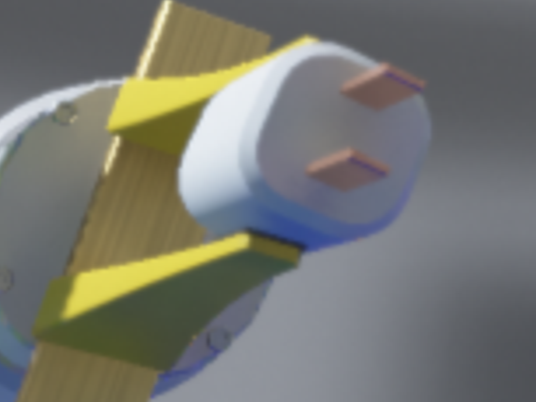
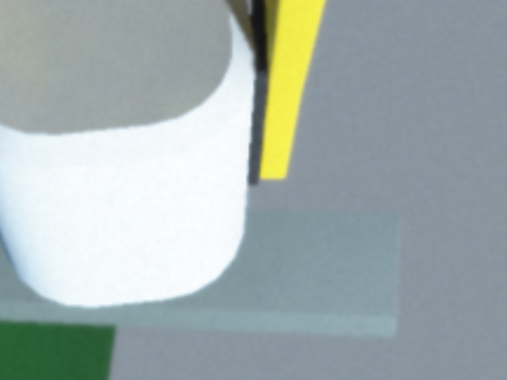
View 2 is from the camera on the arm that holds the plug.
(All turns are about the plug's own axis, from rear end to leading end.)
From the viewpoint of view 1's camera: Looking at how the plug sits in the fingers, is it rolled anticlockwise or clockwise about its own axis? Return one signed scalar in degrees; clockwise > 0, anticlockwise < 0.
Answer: 5.9

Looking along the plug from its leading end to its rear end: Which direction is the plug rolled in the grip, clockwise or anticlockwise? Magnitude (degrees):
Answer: 5.9 deg clockwise

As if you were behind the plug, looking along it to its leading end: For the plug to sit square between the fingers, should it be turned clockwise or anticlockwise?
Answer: clockwise

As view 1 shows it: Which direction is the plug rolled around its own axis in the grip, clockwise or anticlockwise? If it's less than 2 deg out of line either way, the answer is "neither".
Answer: clockwise

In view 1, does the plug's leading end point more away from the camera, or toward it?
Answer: toward
